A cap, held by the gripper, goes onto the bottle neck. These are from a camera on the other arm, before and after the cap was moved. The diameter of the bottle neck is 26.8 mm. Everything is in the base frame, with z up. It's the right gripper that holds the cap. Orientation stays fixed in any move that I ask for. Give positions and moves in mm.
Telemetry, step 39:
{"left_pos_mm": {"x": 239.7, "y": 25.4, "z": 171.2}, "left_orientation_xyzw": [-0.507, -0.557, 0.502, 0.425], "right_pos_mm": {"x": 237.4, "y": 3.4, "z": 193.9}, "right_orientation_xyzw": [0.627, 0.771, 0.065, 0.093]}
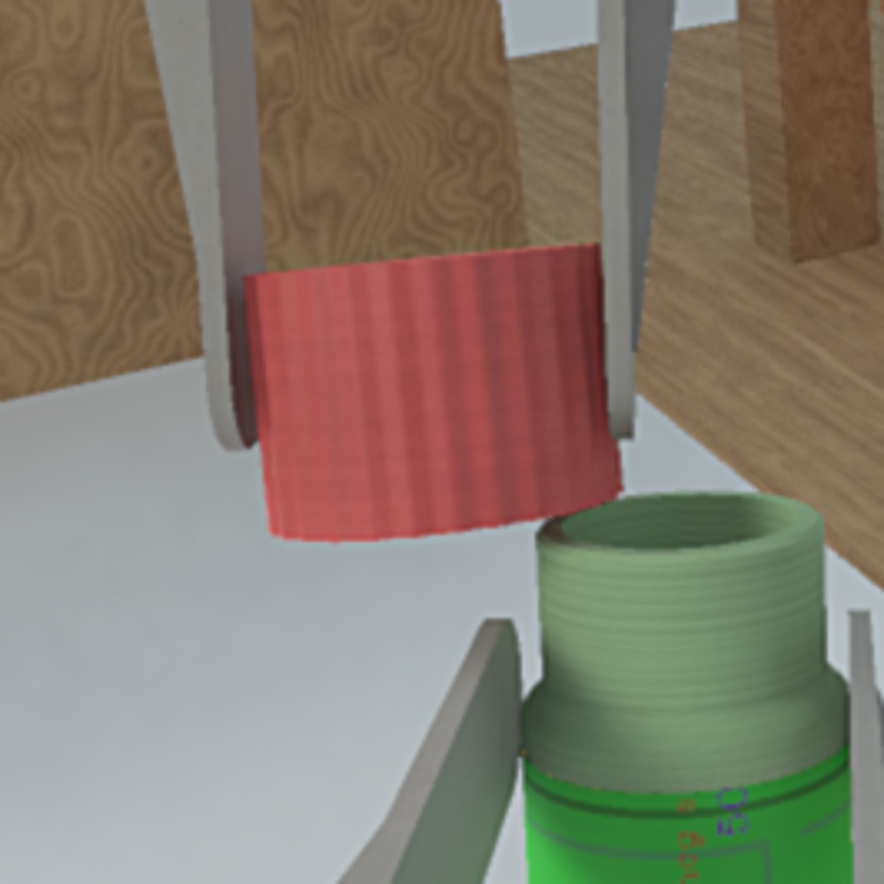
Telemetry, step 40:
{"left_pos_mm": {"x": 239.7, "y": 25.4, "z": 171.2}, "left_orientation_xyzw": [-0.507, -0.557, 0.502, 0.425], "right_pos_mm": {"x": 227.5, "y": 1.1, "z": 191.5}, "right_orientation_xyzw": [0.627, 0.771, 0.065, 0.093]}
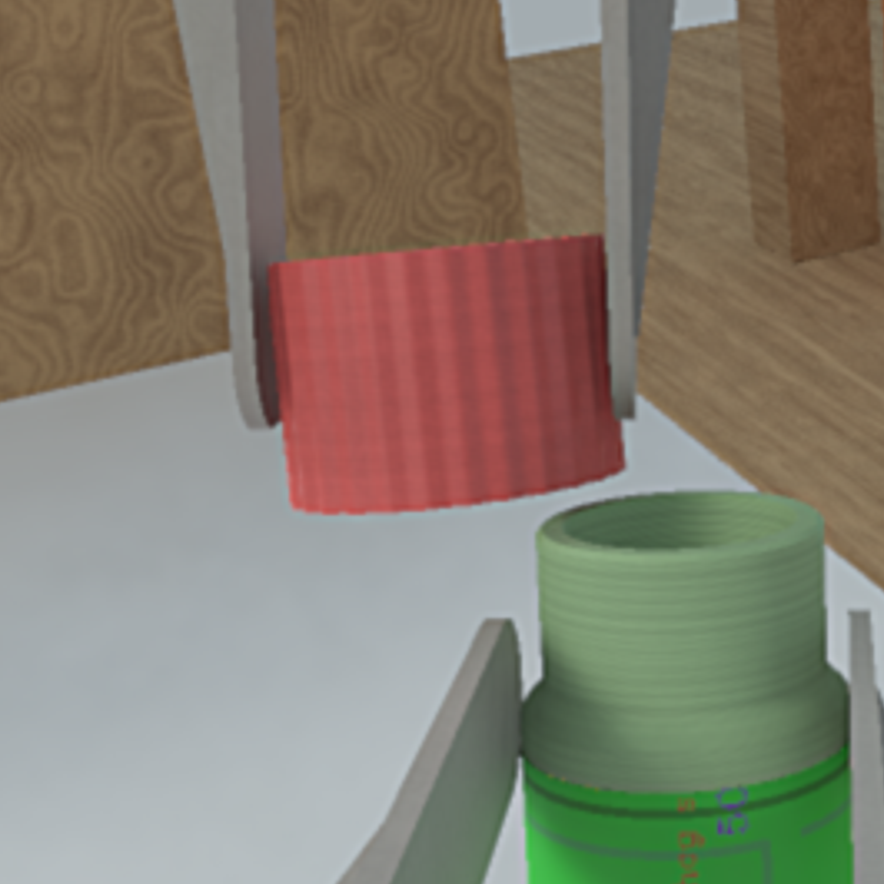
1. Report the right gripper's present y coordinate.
1.1
